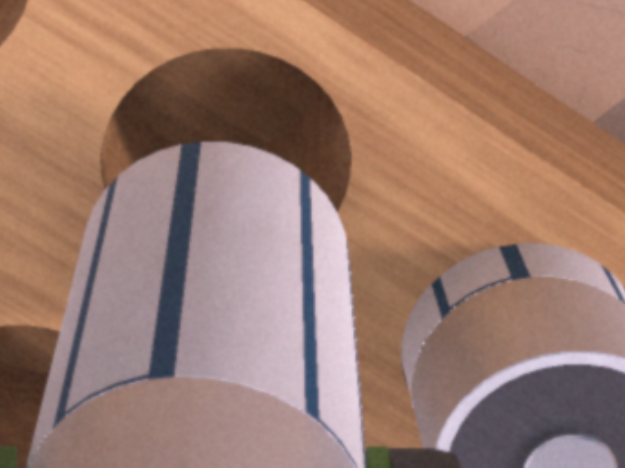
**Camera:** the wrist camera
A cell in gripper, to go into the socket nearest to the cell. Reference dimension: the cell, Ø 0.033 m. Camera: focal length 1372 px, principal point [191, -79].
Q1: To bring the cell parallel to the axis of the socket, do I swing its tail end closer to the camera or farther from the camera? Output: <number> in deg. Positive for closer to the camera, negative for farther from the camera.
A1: 2

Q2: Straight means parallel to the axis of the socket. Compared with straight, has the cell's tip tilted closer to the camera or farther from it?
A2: Closer to the camera.

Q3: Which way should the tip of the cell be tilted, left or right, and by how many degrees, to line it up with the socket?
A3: Left, 4 degrees

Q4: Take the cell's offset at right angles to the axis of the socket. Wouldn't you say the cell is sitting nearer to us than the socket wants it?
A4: No

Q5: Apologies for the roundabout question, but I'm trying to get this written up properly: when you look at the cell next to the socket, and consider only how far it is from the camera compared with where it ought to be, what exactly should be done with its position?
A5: Move it closer to the camera

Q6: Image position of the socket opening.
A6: [225, 164]

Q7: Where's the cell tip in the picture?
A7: [215, 258]

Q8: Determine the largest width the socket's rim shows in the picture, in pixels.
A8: 251 px

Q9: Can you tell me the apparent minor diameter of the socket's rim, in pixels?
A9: 225 px

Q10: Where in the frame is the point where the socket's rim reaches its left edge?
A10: [100, 169]

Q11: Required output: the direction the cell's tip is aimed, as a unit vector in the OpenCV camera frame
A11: [0.06, -0.33, 0.94]

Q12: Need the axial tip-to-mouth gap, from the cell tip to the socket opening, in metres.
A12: 0.0144 m

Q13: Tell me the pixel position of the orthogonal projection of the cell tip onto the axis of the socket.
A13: [228, 218]

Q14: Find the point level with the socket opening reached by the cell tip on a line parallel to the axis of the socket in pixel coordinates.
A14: [213, 201]
